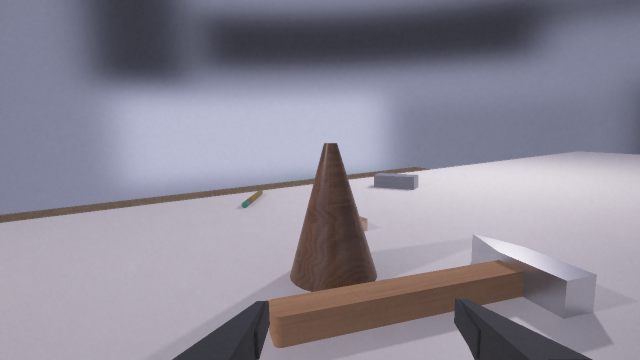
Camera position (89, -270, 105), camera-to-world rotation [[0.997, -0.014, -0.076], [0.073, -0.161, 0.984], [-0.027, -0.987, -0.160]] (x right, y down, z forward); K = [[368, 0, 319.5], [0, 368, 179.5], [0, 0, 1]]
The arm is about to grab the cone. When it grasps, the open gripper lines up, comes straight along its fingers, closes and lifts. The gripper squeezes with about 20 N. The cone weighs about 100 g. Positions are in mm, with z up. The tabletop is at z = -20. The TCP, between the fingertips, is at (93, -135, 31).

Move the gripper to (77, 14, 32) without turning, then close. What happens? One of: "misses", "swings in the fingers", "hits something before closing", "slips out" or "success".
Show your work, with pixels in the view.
Open fingertips: (288, 214) and (379, 212)
Their height above the table: 52 mm
Way in: clear.
The fingers overlap it by 18 mm from their tips.
Width at the pads: 42 mm
Once gripped, the pads press on it about 20° from head-on.
Weight: about 100 g
Center of mass: (332, 237)
The pads can hold that.
Answer: success

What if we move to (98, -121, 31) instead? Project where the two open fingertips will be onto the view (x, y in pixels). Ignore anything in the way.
(287, 295) and (457, 293)

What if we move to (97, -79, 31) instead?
(298, 259) and (433, 257)

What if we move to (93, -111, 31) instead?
(280, 285) and (438, 283)
